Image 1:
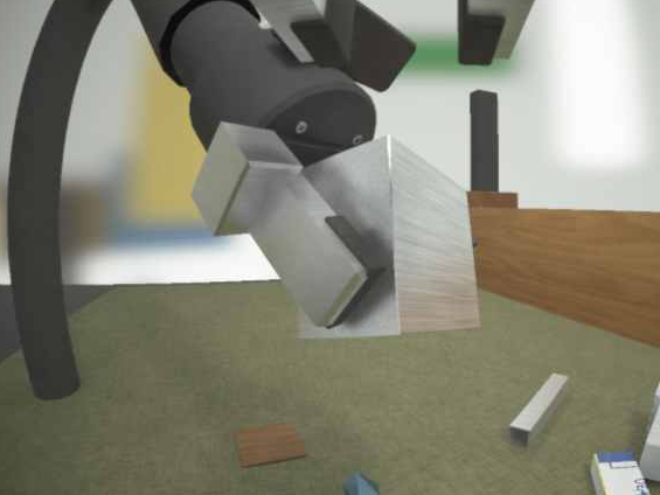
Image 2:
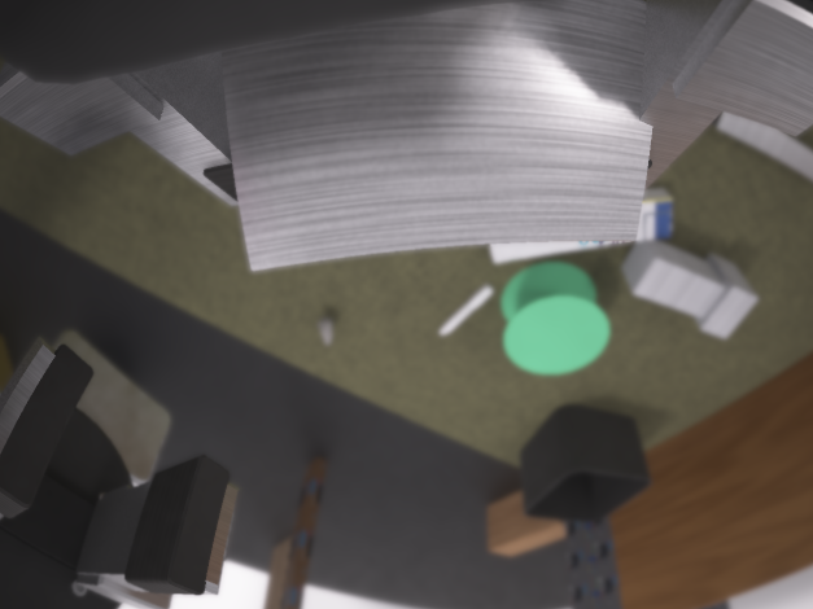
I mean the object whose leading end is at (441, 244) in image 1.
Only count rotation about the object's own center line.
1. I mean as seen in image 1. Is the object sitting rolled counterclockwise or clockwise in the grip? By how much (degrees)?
15 deg clockwise
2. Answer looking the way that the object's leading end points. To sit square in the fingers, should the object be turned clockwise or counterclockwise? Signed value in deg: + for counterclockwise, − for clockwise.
-15
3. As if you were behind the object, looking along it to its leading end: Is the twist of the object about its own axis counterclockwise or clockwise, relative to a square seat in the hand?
counterclockwise
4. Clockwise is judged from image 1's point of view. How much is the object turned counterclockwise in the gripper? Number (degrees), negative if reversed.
-15
